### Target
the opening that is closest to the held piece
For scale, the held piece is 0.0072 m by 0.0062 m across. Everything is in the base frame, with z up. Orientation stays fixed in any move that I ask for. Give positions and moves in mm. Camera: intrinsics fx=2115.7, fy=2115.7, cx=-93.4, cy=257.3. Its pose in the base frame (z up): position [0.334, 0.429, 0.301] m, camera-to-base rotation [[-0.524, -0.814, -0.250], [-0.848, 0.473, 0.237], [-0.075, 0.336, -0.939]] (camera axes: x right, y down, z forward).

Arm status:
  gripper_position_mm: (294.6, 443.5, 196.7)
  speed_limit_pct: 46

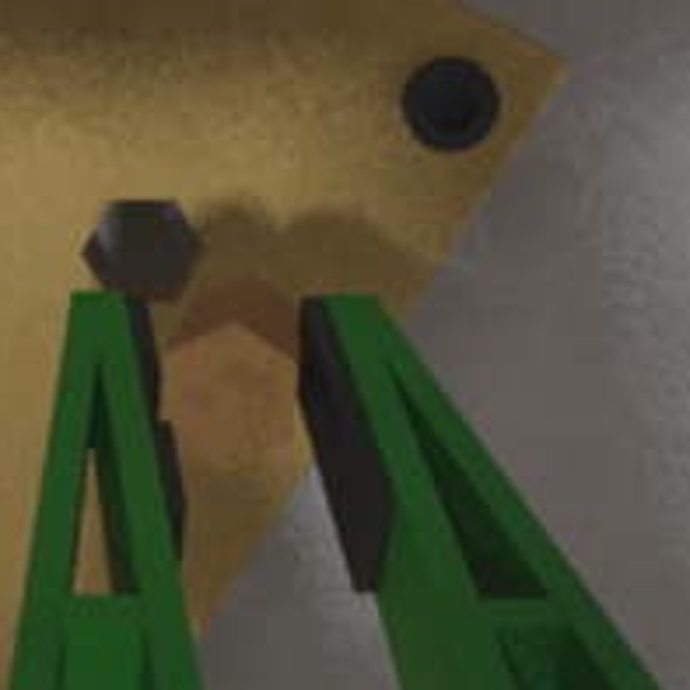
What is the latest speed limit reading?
46%

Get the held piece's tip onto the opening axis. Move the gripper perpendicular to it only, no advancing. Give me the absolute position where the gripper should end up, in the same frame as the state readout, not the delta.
(298.0, 448.1, 196.7)
